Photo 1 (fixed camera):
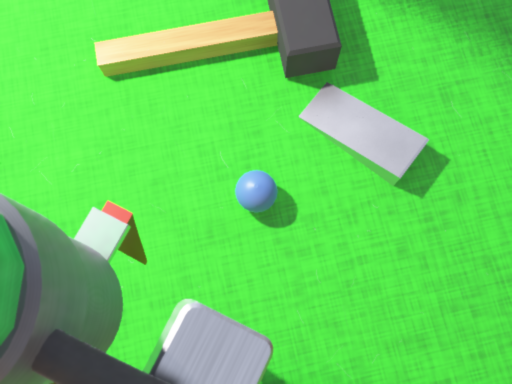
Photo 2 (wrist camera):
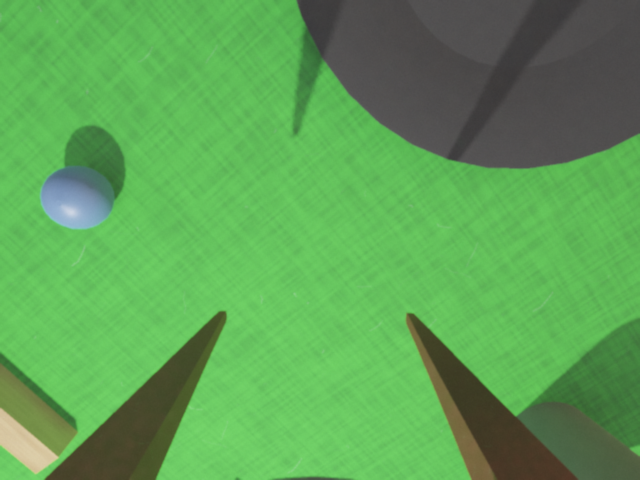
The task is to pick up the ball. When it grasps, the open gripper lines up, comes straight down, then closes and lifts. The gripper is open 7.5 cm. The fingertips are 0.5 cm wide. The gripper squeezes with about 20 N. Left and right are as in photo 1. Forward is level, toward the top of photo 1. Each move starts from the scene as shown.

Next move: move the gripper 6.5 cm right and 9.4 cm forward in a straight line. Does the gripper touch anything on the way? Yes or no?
No

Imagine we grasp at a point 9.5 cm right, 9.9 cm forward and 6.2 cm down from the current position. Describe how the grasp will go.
It's held firmly, and lifts cleanly.

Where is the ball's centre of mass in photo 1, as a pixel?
(256, 191)

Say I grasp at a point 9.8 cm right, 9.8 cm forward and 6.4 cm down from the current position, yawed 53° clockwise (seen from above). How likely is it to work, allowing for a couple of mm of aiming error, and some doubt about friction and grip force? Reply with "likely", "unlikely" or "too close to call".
likely

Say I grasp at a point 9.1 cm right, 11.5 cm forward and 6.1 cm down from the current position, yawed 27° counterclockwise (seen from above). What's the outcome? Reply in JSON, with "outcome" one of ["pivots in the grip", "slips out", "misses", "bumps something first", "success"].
{"outcome": "success"}
